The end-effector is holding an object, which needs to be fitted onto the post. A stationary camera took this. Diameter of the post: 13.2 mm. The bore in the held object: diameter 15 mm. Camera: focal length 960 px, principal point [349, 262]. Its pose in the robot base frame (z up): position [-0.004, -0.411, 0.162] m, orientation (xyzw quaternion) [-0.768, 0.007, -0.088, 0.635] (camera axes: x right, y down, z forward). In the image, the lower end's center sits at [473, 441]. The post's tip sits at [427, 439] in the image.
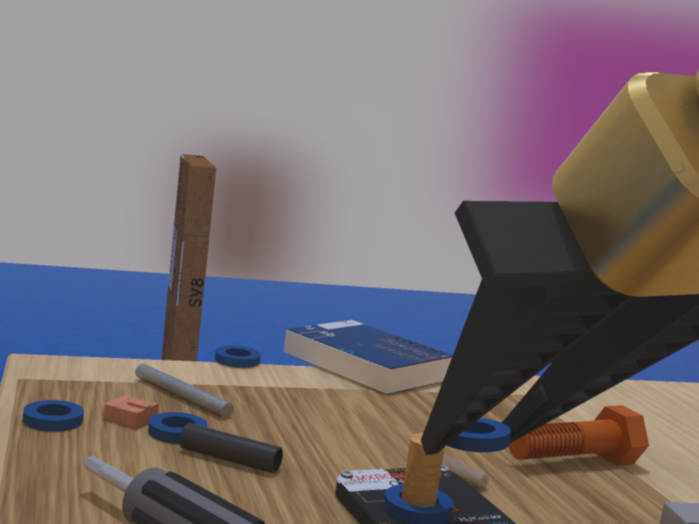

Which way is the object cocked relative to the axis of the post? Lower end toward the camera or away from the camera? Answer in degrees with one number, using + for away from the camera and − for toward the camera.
-2

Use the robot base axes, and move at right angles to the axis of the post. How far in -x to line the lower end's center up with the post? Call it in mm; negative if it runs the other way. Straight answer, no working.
14.3

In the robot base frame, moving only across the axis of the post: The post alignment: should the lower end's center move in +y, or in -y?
+y

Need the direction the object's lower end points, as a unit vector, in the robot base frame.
[0.07, -0.06, -1.00]

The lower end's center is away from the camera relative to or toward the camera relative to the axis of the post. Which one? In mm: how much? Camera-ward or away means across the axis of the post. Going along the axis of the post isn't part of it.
toward, 6.7 mm

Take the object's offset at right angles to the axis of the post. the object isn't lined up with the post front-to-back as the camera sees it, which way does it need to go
back, away from the camera

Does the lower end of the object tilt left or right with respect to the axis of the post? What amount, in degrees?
right, 5°

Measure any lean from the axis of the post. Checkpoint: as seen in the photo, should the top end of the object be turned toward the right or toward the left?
right

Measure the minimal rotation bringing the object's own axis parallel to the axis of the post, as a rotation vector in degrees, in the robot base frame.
[3, 4, 0]
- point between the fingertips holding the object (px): [465, 442]
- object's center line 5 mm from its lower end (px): [474, 427]
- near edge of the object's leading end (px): [472, 452]
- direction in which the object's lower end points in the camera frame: [-0.04, 0.99, 0.13]
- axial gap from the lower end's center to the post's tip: 5.0 mm
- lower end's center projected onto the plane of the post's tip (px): [471, 454]
